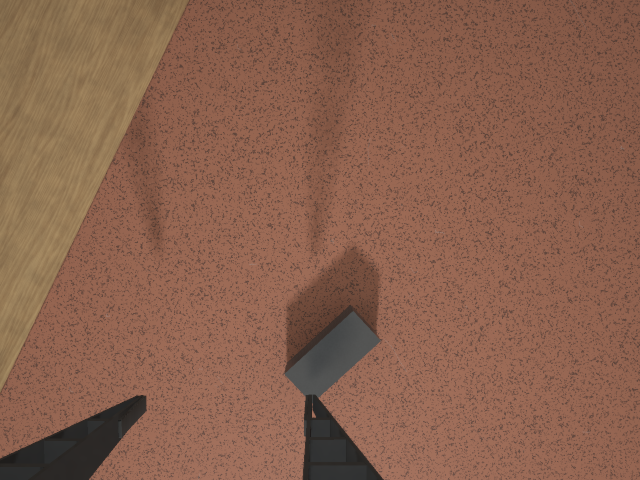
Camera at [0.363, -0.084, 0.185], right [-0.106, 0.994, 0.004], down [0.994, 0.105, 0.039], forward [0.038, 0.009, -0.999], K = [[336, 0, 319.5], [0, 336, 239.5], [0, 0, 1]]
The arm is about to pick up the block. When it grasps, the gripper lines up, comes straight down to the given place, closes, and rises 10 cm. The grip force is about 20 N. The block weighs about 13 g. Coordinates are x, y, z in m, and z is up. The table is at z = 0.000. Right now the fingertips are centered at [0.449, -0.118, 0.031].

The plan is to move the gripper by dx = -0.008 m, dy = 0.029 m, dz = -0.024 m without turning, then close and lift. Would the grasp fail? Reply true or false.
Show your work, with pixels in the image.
Open fingertips: [224, 370] and [361, 370]
Their height above the table: 0.007 m
Way in: clear.
The fingers overlap it by 0.007 m from their tips.
They meet a corner or a slope.
That's too steep for friction to hold.
Answer: true
